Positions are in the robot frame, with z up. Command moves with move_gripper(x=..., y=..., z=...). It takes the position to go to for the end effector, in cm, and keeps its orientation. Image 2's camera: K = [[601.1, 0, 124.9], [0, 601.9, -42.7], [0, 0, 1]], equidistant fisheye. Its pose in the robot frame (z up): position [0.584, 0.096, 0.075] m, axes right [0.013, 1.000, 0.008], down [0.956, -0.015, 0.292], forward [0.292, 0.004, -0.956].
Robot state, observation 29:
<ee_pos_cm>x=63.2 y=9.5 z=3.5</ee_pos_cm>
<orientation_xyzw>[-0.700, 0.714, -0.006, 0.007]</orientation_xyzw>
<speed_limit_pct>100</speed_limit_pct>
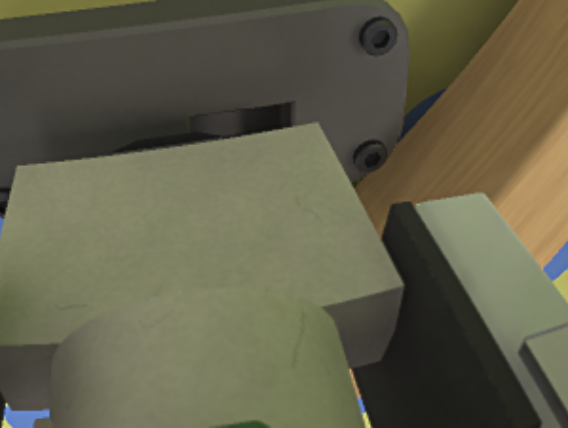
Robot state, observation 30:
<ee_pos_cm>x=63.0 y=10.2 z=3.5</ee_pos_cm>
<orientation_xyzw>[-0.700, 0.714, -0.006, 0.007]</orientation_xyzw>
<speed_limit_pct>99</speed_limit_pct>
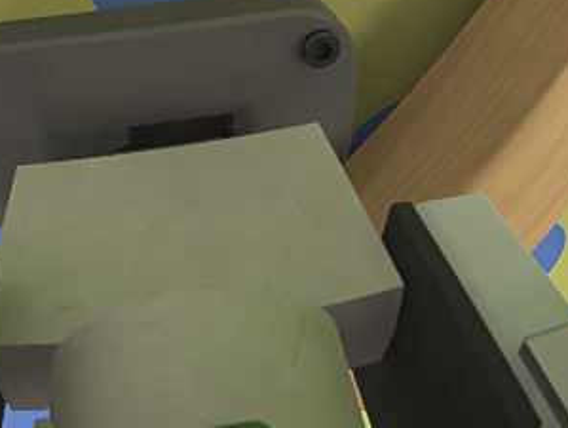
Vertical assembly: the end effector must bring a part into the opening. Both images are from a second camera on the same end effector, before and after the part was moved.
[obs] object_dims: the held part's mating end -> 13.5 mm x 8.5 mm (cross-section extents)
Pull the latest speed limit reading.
99%
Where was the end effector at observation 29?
x=63.2 y=9.5 z=3.5
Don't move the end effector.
move_gripper(x=63.0, y=10.2, z=3.5)
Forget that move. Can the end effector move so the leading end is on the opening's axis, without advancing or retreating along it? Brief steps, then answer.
Now at x=63.0 y=10.2 z=3.5
Move by x=0.0 y=0.2 z=0.0
x: 63.0 + 0.0 = 63.0
y: 10.2 + 0.2 = 10.4
z: 3.5 + 0.0 = 3.5
So: move_gripper(x=63.0, y=10.4, z=3.5)
